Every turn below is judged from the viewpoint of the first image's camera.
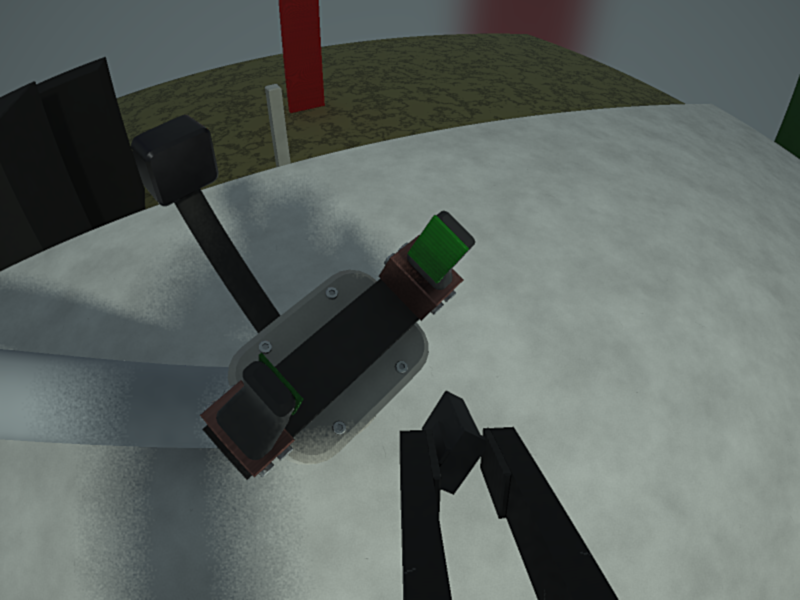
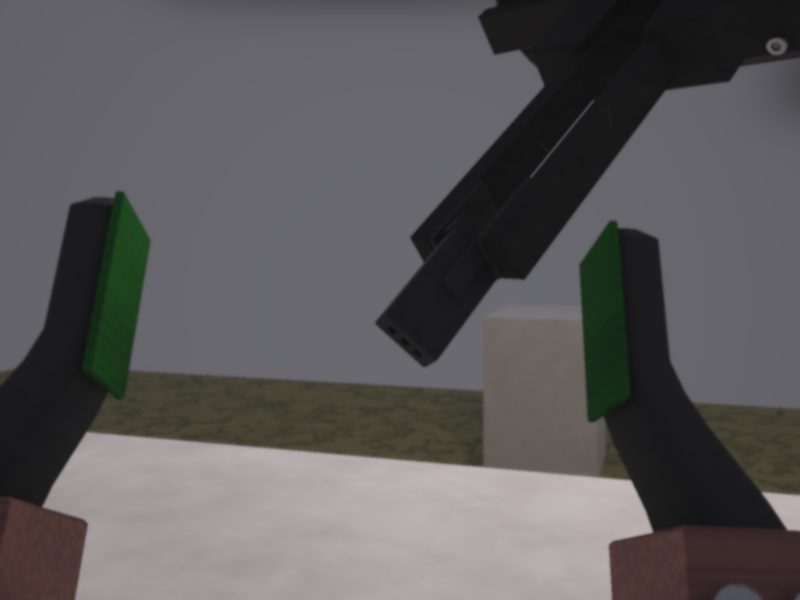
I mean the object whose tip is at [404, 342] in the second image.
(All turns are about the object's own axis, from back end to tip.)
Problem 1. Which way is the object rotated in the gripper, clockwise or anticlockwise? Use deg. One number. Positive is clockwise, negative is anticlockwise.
30
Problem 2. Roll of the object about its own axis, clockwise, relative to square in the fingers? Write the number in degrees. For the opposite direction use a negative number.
30
